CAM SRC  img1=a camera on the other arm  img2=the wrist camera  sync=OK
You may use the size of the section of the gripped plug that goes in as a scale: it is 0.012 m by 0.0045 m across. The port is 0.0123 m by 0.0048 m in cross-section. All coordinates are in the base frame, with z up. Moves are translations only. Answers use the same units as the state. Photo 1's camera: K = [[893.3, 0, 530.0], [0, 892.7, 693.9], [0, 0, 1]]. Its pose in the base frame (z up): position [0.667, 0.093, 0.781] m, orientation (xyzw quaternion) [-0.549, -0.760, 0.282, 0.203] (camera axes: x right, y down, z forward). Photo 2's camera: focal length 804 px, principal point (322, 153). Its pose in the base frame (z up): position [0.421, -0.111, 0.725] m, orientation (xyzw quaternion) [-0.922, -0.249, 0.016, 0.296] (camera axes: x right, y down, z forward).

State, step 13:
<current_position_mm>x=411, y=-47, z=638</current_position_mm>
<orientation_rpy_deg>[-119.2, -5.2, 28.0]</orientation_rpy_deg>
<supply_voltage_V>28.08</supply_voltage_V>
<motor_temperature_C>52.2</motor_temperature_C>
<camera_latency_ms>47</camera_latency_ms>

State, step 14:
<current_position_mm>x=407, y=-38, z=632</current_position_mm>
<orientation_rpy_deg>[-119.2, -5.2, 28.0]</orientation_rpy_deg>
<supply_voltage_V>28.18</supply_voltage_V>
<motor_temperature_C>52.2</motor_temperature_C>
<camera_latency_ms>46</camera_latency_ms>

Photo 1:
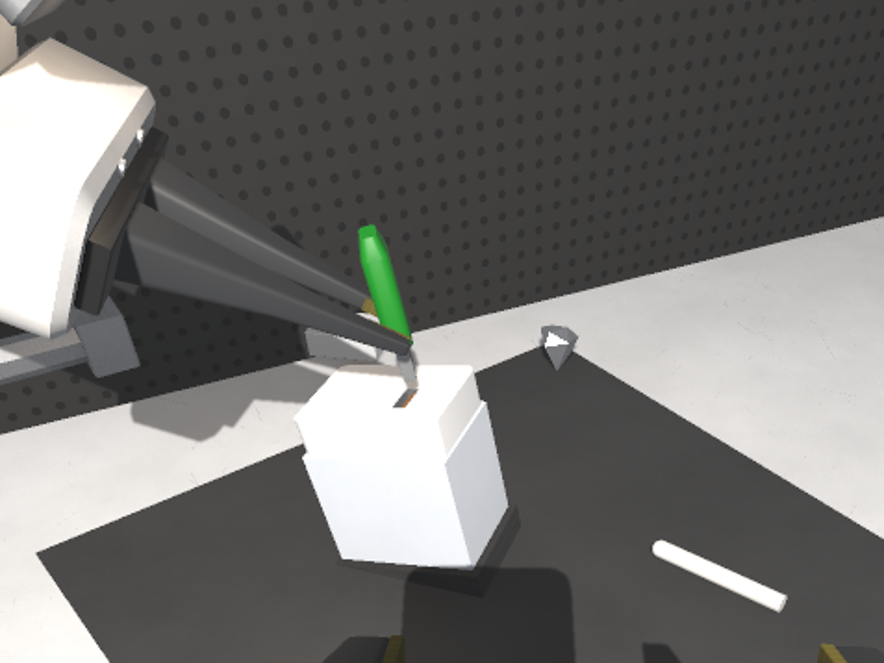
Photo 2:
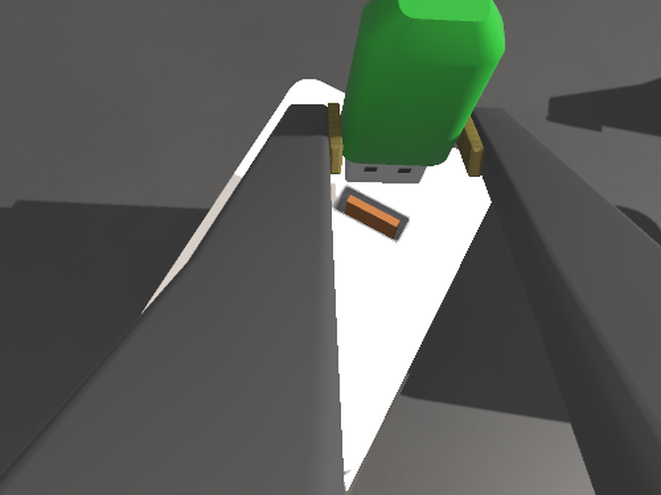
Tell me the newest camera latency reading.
46 ms
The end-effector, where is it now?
x=407, y=-38, z=632
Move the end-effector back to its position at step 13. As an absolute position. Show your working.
Now at x=407, y=-38, z=632
Move by x=4, y=-9, z=6
x: 407 + 4 = 411
y: -38 - 9 = -47
z: 632 + 6 = 638
=> x=411, y=-47, z=638
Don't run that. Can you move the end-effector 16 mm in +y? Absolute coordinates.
x=407, y=-22, z=632
